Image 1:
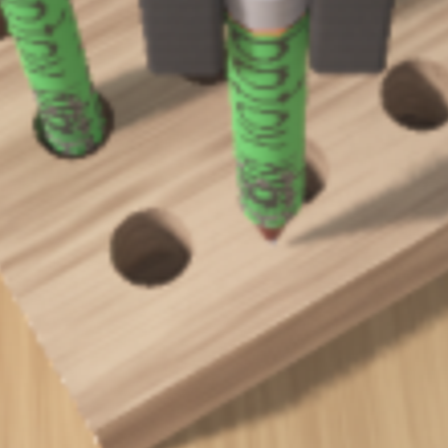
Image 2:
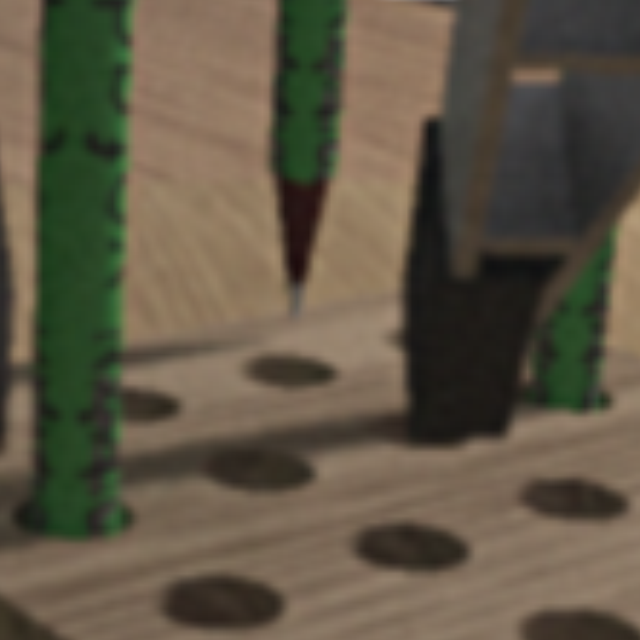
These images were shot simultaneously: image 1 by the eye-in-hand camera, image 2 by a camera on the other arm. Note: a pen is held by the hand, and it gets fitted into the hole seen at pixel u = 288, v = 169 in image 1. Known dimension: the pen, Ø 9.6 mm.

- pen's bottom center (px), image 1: (271,244)
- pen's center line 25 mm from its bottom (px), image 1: (270,187)
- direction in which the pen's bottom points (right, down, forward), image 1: [0.01, 0.37, 0.93]
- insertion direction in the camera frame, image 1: [0.01, 0.37, 0.93]
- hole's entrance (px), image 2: (287,371)
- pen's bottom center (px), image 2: (293,320)
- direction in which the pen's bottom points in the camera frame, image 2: [-0.04, 0.91, 0.41]
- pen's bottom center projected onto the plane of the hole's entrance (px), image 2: (292,338)
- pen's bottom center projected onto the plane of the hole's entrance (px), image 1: (271,250)
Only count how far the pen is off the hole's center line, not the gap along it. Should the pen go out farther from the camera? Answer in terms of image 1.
Yes
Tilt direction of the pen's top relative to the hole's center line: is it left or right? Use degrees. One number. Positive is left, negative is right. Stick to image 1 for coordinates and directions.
0
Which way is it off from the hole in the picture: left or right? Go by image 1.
Left
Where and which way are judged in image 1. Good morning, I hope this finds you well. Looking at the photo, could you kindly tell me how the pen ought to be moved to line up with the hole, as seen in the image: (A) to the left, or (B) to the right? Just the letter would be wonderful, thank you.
B
